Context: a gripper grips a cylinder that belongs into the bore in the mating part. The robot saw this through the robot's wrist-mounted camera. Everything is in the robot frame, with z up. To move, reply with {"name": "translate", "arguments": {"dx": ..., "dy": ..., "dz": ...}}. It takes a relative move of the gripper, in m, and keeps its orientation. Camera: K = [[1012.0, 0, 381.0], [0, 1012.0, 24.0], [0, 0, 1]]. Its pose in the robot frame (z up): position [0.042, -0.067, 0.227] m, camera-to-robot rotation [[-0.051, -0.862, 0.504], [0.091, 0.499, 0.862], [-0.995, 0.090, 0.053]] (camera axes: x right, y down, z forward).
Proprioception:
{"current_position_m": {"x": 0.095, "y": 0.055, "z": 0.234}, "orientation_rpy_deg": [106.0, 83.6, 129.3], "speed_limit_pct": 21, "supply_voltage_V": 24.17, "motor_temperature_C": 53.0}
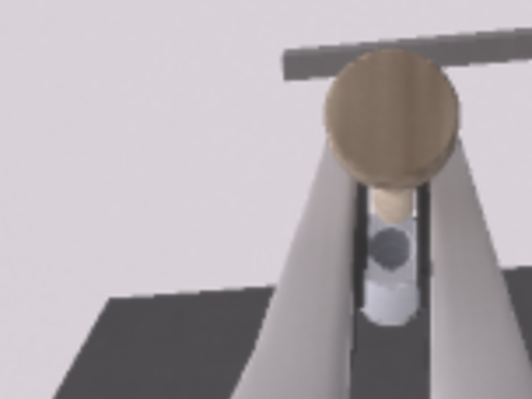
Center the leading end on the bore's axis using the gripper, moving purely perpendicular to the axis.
{"name": "translate", "arguments": {"dx": 0.000, "dy": 0.000, "dz": 0.000}}

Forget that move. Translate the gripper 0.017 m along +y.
{"name": "translate", "arguments": {"dx": 0.000, "dy": 0.017, "dz": 0.000}}
